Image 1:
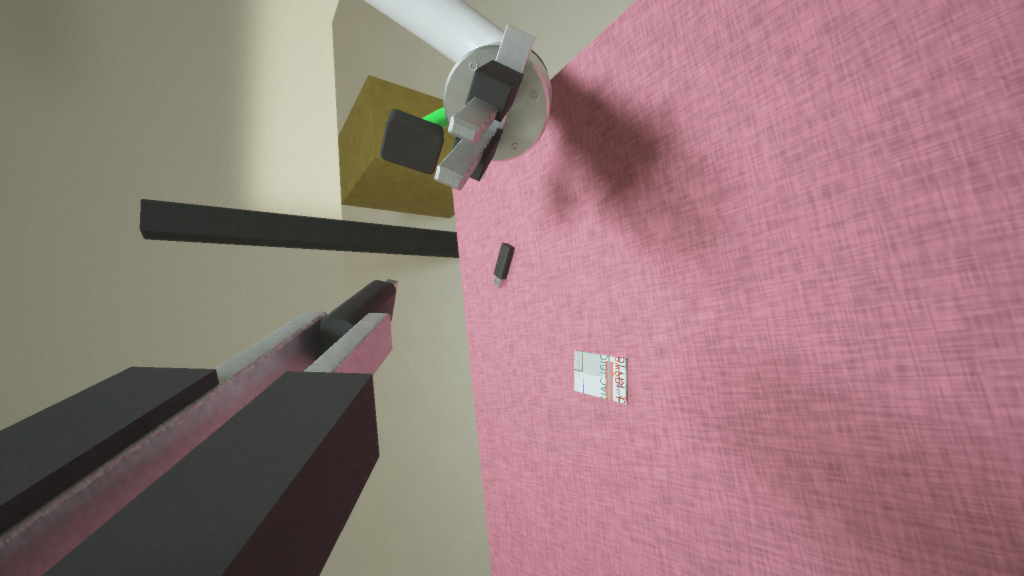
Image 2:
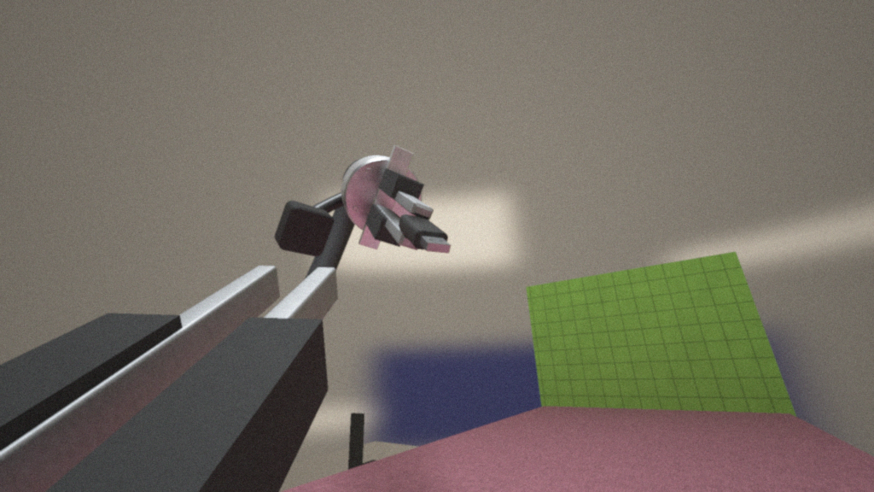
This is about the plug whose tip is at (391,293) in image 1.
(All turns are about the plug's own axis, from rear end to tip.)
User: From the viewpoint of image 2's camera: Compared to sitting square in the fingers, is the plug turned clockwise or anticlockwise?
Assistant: Anticlockwise
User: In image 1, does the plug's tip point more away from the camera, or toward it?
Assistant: Away
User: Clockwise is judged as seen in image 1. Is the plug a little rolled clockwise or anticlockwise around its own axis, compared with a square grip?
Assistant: Clockwise
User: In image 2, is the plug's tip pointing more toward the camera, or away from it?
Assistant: Toward
